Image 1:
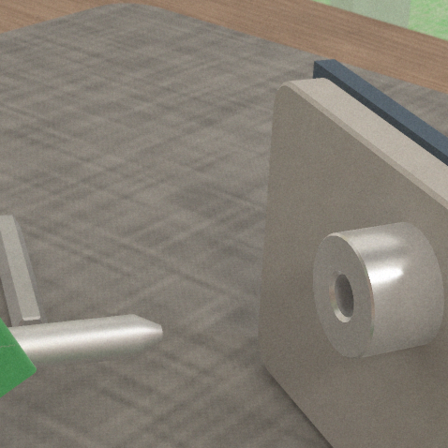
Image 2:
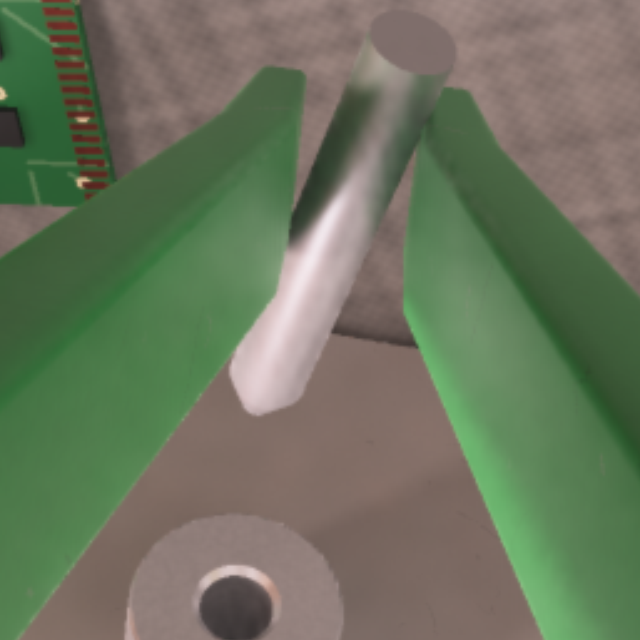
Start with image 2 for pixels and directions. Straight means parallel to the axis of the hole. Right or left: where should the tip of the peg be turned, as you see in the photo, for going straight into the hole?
right
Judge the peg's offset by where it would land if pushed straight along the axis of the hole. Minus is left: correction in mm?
1.4 mm
